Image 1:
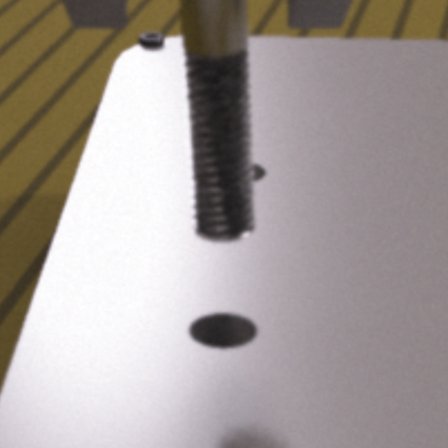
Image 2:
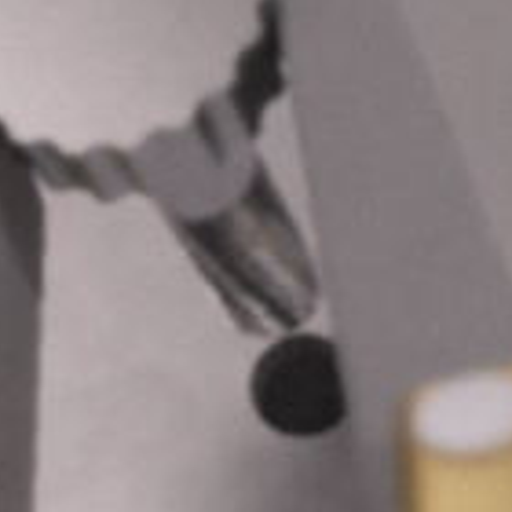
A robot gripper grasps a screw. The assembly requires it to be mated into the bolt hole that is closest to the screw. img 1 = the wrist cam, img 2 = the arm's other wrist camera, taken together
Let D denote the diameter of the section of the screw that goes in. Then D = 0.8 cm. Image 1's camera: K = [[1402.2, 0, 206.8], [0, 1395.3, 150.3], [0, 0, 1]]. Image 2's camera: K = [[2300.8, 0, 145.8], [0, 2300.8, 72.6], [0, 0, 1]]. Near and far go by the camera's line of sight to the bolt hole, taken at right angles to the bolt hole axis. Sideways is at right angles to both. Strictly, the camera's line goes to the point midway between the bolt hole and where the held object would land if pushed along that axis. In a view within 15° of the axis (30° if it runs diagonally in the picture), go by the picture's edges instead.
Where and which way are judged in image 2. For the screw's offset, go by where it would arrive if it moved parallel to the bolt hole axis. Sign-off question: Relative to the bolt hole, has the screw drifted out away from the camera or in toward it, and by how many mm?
Out away from the camera, 3.2 mm
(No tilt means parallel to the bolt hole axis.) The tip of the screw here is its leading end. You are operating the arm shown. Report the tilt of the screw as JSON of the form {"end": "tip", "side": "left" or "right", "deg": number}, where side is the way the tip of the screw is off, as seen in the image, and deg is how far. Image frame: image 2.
{"end": "tip", "side": "right", "deg": 3}
